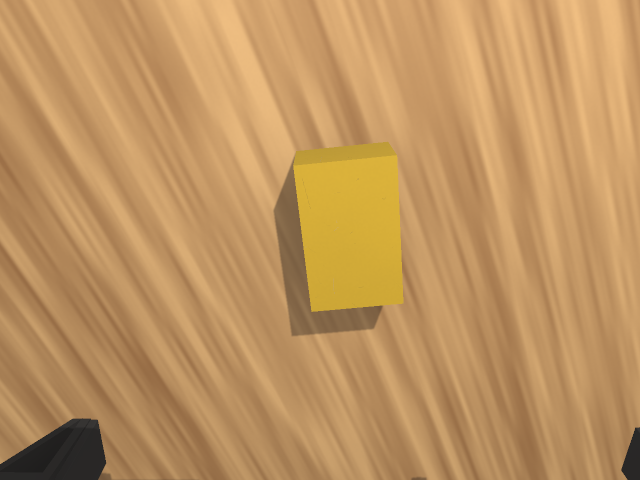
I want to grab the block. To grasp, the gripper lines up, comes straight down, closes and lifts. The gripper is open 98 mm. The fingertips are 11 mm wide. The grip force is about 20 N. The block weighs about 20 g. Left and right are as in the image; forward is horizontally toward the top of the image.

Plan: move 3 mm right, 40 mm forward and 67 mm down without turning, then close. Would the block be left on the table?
No.
